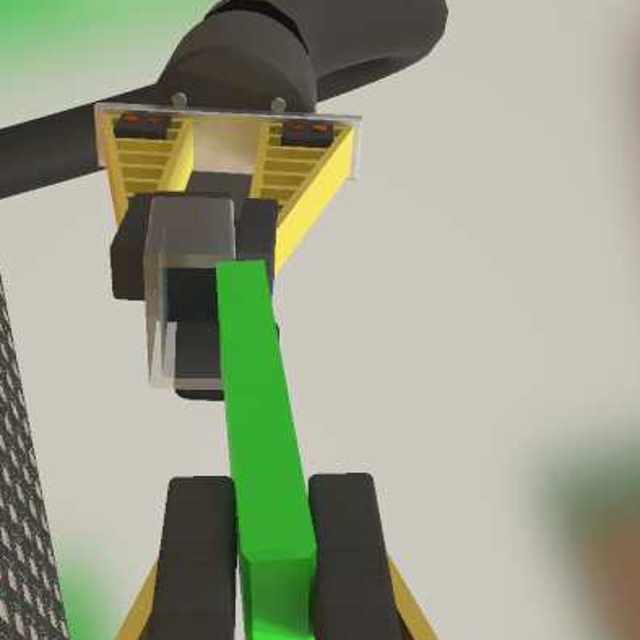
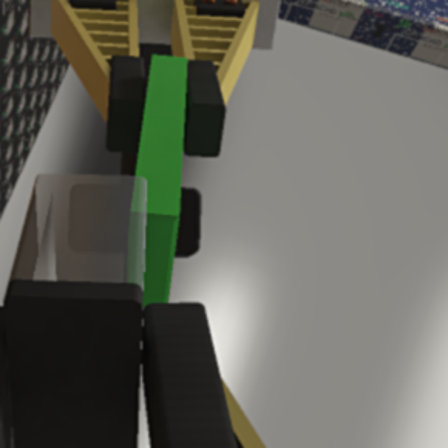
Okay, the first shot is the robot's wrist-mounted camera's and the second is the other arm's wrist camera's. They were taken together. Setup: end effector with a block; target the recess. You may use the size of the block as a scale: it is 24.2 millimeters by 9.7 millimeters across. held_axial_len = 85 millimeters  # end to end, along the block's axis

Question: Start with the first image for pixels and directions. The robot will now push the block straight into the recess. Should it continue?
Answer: No. Swing the block's rear end 2° left, pivoting on its tip. Roll it 3° clockwise, as seen from its rear end. Move the block 11.1 mm left and 9.7 mm away from the camera. Then guide it straight in.
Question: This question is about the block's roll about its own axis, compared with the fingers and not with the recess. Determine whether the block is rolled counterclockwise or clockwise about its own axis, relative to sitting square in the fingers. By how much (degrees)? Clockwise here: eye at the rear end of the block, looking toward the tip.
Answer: 0°
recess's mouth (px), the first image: (190, 325)
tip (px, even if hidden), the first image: (241, 311)
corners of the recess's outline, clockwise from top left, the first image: (157, 267), (221, 267), (220, 378), (162, 377)
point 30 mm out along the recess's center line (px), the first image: (187, 396)
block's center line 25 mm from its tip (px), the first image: (249, 377)
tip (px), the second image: (149, 265)
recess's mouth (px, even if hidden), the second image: (91, 256)
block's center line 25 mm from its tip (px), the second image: (155, 203)
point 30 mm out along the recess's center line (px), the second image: (100, 181)
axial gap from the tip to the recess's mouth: 12.1 mm
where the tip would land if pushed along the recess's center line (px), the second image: (148, 299)
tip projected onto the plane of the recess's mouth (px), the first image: (240, 286)
